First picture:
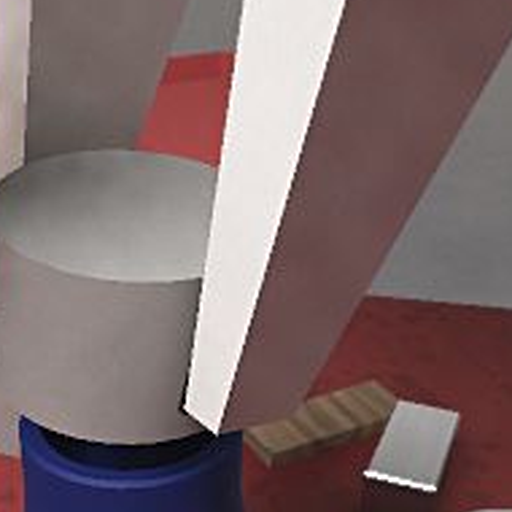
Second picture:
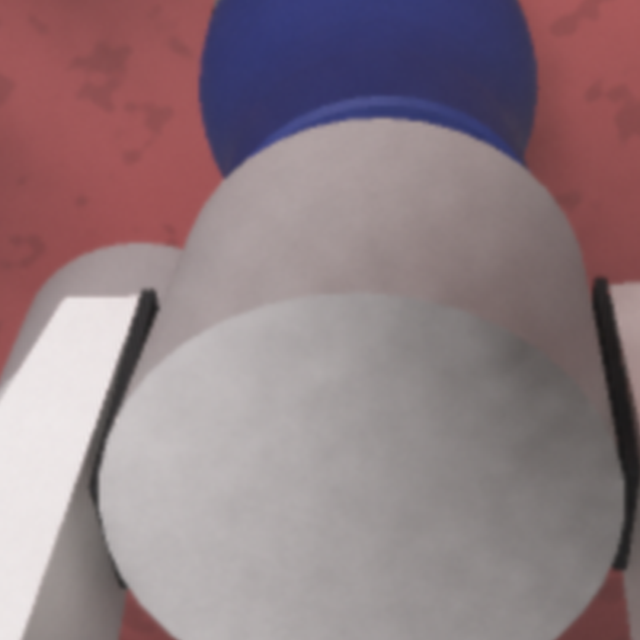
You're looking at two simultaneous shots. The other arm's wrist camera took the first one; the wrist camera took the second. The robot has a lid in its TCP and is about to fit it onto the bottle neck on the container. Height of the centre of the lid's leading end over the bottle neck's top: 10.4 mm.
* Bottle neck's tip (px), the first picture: [131, 415]
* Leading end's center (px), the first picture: [124, 361]
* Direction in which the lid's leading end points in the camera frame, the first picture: [-0.10, 0.84, 0.54]
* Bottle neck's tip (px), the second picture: [381, 247]
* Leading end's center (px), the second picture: [384, 298]
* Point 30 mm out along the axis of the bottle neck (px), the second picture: [395, 458]
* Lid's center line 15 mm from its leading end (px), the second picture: [373, 409]
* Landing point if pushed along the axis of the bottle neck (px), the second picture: [380, 238]
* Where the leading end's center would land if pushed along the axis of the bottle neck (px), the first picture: [126, 418]

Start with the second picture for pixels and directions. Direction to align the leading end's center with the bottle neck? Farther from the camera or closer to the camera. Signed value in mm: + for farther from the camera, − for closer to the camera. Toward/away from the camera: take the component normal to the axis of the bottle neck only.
+1

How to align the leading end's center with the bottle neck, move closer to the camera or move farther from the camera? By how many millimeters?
1 mm farther

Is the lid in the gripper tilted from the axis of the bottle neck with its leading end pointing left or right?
Right

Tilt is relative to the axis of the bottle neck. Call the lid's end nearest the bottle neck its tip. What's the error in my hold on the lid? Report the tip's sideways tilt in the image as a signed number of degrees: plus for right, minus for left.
6°

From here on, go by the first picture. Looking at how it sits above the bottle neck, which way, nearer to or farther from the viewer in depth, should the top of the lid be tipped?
Away from the viewer

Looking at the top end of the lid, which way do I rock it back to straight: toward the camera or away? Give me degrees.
Away from the camera, 4°
